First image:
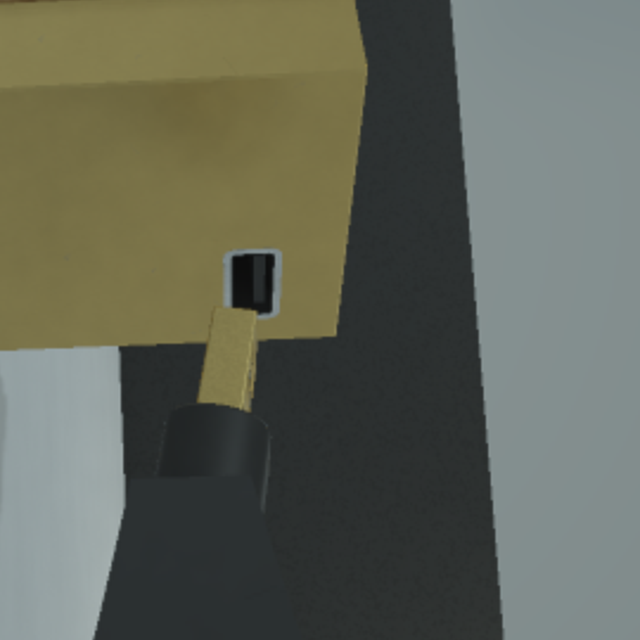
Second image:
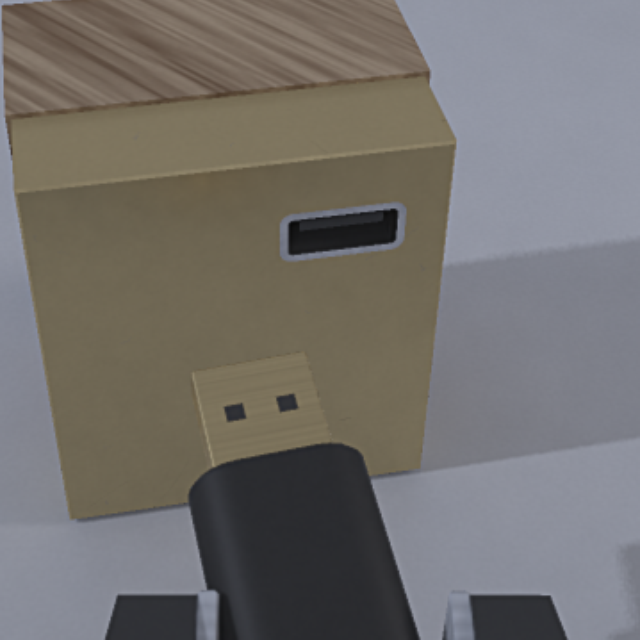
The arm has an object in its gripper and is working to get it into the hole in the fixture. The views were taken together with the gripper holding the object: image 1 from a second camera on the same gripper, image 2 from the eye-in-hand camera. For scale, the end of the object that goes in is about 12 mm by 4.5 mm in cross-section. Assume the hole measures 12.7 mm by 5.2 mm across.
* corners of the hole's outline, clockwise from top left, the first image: (230, 254), (275, 252), (272, 313), (230, 315)
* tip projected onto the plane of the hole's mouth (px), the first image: (226, 215)
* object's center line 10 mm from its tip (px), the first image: (222, 423)
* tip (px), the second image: (248, 371)
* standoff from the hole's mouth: 16.3 mm

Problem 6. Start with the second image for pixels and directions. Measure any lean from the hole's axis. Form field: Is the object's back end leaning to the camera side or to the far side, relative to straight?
The back end leans 12° to the far side.
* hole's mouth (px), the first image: (252, 285)
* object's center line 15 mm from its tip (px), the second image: (282, 503)
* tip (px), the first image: (235, 336)

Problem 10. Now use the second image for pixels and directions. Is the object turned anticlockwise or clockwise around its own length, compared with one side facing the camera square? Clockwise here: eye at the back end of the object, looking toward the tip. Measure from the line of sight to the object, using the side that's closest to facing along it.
clockwise

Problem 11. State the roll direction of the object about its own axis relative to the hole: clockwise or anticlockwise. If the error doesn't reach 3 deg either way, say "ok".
ok
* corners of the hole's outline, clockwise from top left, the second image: (287, 220), (398, 207), (396, 242), (287, 255)
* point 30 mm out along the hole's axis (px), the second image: (413, 434)

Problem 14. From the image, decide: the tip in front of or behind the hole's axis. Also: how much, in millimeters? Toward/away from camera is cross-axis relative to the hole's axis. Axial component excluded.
behind, 0.2 mm
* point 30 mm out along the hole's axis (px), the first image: (273, 516)
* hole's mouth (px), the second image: (342, 231)
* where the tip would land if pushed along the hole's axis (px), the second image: (224, 267)
